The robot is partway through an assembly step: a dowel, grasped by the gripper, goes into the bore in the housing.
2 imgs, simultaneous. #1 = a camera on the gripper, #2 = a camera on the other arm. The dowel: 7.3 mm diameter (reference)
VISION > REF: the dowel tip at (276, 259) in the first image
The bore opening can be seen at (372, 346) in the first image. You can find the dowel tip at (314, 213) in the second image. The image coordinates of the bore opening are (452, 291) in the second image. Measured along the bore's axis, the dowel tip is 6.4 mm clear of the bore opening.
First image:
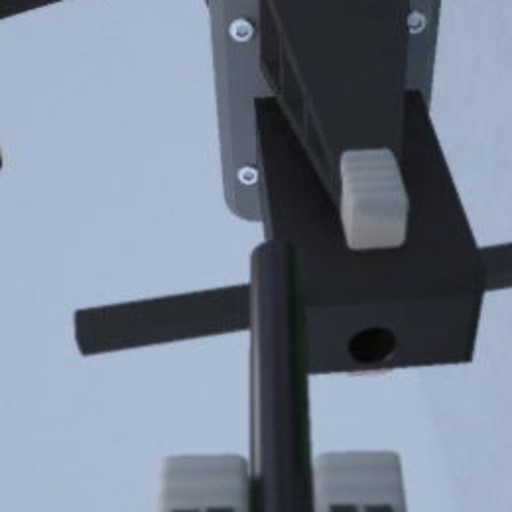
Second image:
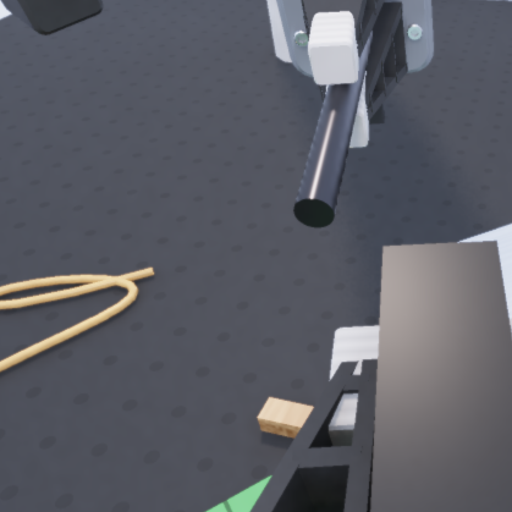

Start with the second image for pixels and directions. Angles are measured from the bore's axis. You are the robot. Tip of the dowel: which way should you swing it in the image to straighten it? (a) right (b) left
a
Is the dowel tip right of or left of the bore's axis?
left
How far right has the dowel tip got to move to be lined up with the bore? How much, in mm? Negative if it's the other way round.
26.4
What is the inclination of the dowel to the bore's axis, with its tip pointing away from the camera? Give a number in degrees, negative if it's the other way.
5
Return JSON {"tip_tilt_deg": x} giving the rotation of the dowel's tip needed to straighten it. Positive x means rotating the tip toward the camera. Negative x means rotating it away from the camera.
{"tip_tilt_deg": 5}
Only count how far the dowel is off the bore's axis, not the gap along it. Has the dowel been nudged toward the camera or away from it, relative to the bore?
Toward it
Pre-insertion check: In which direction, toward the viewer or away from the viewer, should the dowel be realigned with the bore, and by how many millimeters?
Away from the viewer, 12.3 mm
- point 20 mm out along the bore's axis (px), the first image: (393, 440)
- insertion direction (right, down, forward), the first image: [-0.11, -0.71, 0.69]
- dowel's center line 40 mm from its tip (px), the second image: (344, 91)
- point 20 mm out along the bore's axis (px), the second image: (448, 224)
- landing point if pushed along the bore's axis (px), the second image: (309, 236)
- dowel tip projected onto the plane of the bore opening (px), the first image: (272, 231)
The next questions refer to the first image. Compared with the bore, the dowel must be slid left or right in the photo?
Right
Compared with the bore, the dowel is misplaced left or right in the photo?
Left
